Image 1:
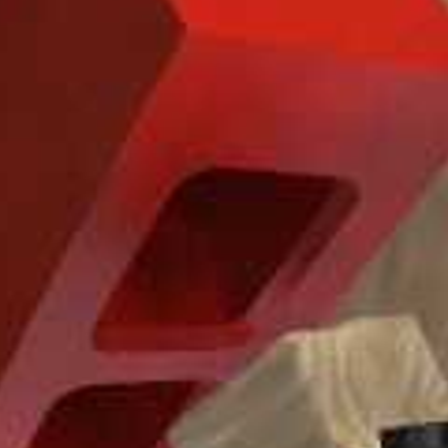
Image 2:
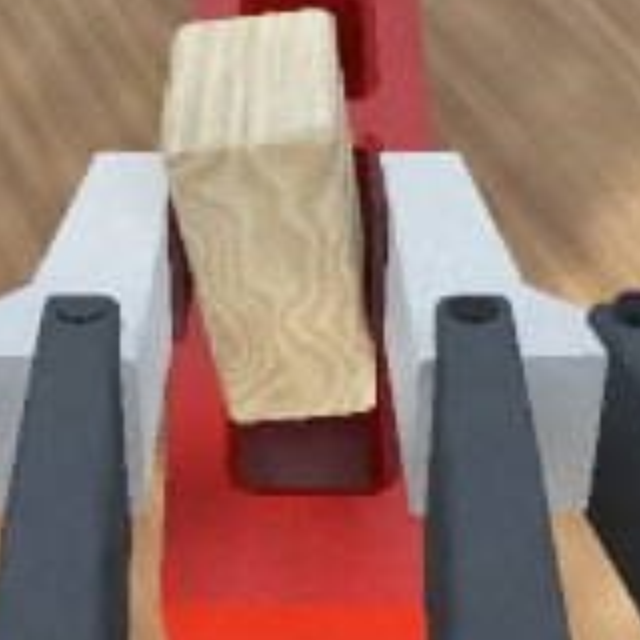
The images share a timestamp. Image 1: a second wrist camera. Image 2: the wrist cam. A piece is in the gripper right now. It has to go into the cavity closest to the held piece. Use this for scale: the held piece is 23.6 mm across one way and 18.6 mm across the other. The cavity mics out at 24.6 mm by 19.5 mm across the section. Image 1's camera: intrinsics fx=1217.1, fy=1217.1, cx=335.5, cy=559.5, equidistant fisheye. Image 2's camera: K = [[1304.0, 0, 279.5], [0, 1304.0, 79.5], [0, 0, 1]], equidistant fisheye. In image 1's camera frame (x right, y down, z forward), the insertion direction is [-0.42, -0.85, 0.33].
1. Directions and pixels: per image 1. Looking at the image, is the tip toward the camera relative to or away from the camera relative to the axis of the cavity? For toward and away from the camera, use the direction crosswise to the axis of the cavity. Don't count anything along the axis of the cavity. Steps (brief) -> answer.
Image 1: tip at (284,367), cavity at (223,267)
Image 2: tip at (302,351), cavity at (312,401)
Let g be the gap along the axis, d the offset away from image 1's camera, and s the offset to the right in image 1
s ≈ 1.0 mm
In image 1 it looks 12.0 mm out along the axis: 0.83 g + 0.56 d = 12.0
In image 2 it looks -2.0 mm across the axis (right is positive): -0.77 d - 0.64 s = -2.0
Solving: g = 13.3 mm, d = 1.8 mm
Answer: Away
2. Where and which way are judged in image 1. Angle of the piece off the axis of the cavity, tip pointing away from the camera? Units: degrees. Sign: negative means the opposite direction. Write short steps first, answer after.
If it were straight, the piece would be seen about 62° from end-on
It's seen about 78° from end-on
Its tail end leans 78 - 62 = 16° away from the camera, so its tip points toward the camera
Answer: -16
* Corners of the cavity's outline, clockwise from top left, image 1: (196,180), (351,192), (245,338), (100,343)
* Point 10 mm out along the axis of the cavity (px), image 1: (259,339)
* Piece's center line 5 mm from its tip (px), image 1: (304,411)
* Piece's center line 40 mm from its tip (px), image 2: (255,105)
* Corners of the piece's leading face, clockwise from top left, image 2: (240,296), (365,285), (371,410), (234,421)
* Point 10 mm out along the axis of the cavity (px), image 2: (316,367)
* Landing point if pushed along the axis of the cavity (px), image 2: (298,397)
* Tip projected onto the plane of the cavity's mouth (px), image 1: (235,271)
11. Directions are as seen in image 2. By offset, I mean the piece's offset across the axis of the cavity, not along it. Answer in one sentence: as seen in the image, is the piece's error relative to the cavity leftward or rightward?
Its error is leftward.
